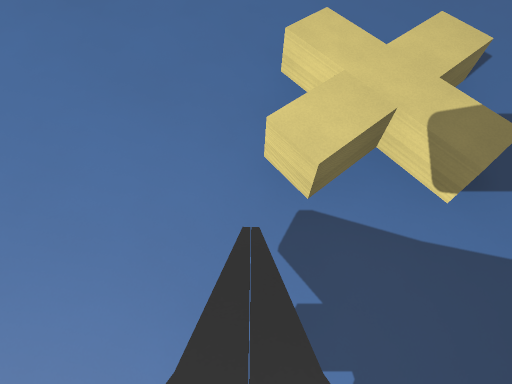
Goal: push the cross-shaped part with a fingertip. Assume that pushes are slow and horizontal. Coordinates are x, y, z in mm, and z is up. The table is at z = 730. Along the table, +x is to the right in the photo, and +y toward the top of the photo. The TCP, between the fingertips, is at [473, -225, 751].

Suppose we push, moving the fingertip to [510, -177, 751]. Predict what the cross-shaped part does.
It slides along with almost no turn.
